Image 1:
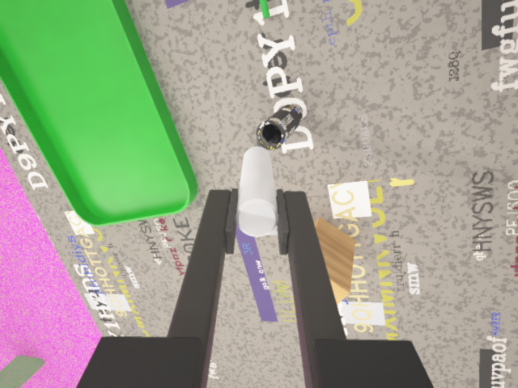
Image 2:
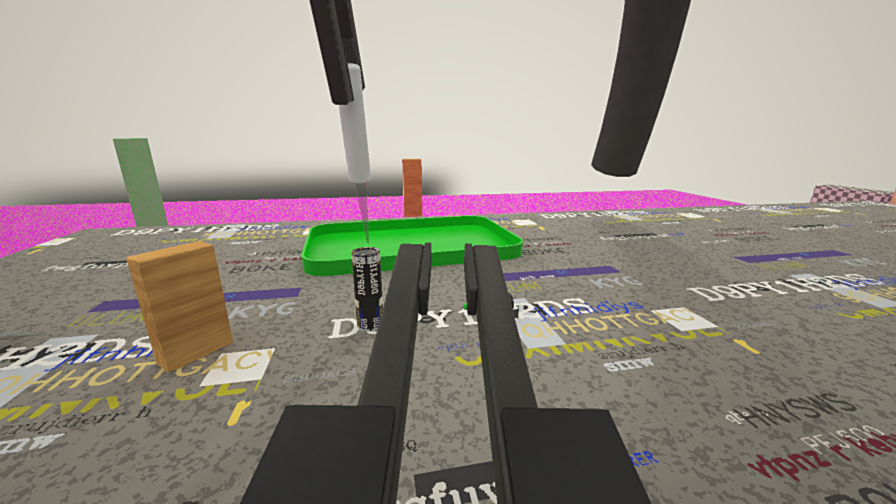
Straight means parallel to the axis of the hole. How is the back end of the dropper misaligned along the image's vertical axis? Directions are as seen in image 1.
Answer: Tilted up

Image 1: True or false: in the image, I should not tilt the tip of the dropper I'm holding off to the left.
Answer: True

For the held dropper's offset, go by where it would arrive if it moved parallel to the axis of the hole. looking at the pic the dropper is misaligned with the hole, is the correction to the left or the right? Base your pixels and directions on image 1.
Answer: to the right

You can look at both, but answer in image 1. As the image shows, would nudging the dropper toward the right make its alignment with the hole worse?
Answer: No
